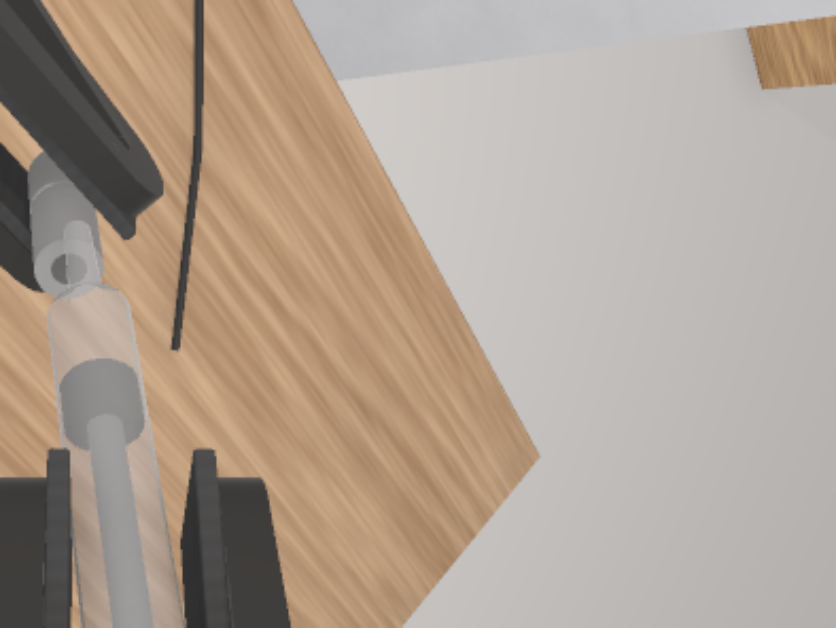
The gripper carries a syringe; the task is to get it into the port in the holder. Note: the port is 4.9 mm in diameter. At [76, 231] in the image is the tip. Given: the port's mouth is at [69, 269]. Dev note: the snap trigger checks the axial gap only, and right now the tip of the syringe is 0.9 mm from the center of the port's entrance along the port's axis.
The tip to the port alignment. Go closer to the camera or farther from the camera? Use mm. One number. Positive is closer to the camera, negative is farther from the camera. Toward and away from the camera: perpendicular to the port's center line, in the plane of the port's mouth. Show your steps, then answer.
Tip at [76, 231], port at [69, 269]
Gap along the axis ≈ 0.9 mm
Pushed straight in, it lands at [76, 227]
Its miss has a component of 41.0 px closer to the camera
Scale that way ≈ 6.53 px/mm
Offset = 41.0 / 6.53 = 6.3 mm
Final answer: -6.3
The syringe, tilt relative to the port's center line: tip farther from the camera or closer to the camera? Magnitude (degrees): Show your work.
If it were straight, the syringe would be seen about 33° from end-on
It's seen about 40° from end-on
Its back end leans 40 - 33 = 7° farther from the camera, so its tip points closer to the camera
Final answer: closer, 7°
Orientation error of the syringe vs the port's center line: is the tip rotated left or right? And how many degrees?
left, 1°
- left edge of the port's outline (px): [51, 271]
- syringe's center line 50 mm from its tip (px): [122, 549]
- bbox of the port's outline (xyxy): [51, 253, 87, 284]
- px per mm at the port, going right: 7.3
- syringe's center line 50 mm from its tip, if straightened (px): [110, 517]
